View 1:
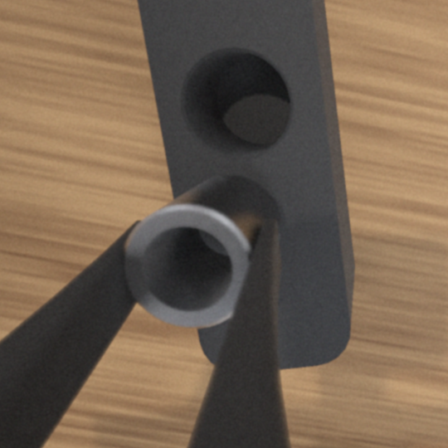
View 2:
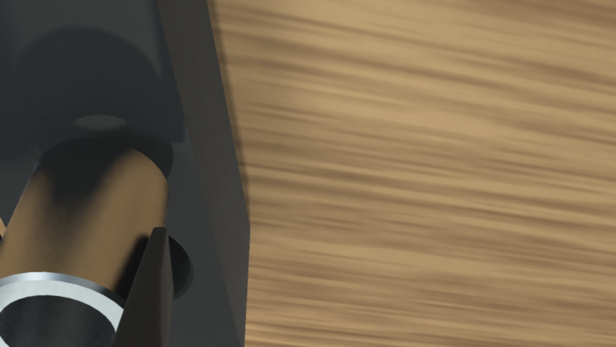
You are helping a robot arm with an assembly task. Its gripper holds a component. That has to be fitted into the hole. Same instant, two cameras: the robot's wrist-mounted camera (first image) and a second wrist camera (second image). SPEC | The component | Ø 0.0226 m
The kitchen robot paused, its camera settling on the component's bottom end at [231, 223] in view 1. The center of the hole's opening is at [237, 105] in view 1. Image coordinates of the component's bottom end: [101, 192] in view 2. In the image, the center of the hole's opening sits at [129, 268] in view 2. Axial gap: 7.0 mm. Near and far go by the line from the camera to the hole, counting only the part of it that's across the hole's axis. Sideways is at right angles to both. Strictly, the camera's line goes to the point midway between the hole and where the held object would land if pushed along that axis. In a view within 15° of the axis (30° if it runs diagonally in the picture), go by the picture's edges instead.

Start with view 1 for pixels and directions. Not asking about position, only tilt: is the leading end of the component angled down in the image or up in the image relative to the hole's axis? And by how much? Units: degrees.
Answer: 0°
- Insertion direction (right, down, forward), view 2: [-0.03, -0.64, 0.77]
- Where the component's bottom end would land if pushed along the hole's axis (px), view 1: [239, 215]
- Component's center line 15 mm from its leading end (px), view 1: [211, 244]
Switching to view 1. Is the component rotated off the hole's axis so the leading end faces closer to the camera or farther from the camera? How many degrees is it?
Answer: 0°
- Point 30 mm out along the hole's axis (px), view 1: [192, 112]
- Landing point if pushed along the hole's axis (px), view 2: [110, 165]
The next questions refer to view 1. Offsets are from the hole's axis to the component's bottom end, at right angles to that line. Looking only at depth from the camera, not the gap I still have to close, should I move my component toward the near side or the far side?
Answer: Toward the near side.
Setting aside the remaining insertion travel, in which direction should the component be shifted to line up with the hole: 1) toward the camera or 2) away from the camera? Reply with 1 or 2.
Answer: 1
